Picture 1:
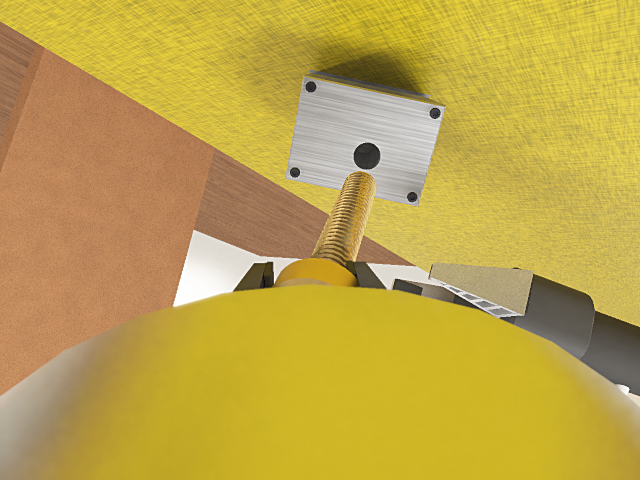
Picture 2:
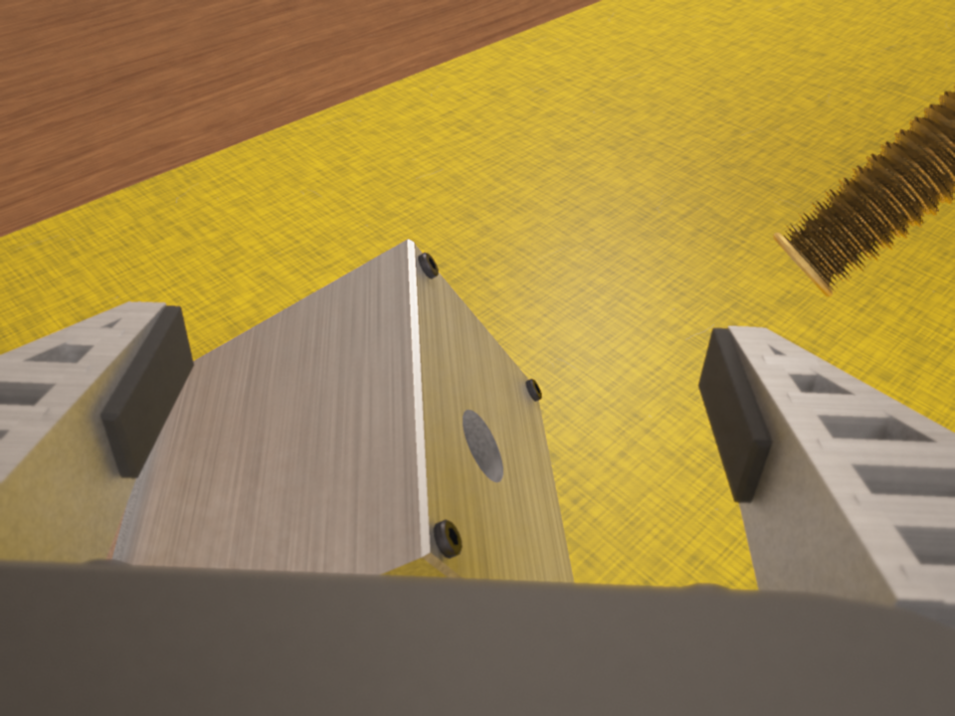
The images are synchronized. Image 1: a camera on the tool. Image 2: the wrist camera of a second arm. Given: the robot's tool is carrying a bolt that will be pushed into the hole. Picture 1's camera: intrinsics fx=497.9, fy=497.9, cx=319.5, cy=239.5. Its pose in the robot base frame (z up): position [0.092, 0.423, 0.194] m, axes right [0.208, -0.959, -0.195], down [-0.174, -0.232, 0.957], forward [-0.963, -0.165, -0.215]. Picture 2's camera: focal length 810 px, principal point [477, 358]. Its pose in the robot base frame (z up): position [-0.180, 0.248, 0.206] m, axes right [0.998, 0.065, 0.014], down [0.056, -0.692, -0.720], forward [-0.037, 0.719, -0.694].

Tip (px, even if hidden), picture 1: [360, 185]
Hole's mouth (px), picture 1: [366, 156]
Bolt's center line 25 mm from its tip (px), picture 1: [351, 209]
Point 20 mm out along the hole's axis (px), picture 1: [368, 162]
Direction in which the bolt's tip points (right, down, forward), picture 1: [0.22, -0.50, 0.83]
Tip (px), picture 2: [799, 267]
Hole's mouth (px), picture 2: [483, 445]
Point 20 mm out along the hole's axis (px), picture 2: [567, 406]
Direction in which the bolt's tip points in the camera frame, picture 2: [-0.69, 0.63, 0.35]
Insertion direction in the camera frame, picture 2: [-0.85, 0.42, 0.31]
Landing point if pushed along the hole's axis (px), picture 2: [474, 420]
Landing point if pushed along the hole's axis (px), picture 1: [357, 159]
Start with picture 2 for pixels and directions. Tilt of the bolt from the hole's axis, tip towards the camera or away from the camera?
Away
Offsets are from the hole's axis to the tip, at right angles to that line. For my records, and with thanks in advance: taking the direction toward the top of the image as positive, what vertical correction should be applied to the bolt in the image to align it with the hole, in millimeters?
-5.6 mm
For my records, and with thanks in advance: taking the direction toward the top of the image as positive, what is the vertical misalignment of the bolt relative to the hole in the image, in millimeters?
+5.6 mm
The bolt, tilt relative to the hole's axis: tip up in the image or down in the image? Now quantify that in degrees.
14° down
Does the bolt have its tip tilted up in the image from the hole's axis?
No
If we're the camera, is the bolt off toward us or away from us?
away from us
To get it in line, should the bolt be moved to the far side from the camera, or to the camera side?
To the camera side, 1.5 mm.
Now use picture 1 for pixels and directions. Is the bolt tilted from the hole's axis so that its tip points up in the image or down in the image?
Up
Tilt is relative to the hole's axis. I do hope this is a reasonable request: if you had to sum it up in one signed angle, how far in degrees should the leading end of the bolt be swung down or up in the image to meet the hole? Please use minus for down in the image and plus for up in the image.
-11°
